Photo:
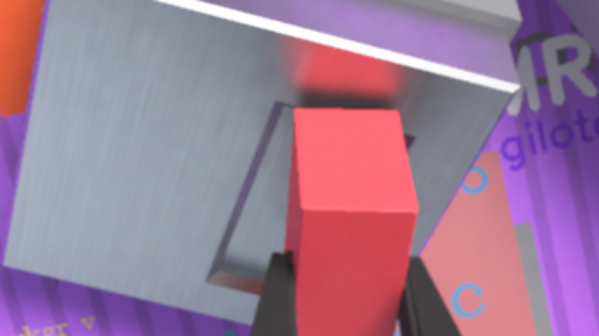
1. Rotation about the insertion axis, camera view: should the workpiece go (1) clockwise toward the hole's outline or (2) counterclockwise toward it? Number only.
1

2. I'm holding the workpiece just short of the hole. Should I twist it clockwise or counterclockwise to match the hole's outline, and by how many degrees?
Clockwise, 14 degrees.

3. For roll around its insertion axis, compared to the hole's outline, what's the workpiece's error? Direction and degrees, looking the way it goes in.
Counterclockwise 14°

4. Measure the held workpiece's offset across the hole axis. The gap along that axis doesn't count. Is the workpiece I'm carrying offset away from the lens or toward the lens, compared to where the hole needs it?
It's offset toward the lens.

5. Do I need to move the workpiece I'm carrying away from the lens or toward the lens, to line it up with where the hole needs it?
I need to move it away from the lens.

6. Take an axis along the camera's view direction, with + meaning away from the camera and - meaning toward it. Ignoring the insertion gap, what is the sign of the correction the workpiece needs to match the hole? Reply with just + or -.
+

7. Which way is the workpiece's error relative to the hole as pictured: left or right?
Right

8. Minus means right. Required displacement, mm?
5.6 mm

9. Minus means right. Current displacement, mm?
-5.6 mm

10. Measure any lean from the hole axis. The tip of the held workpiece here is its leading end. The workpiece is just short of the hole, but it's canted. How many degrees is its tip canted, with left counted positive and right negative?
+3°

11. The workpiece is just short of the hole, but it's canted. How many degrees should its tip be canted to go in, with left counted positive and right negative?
-3°

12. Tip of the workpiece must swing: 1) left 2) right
2
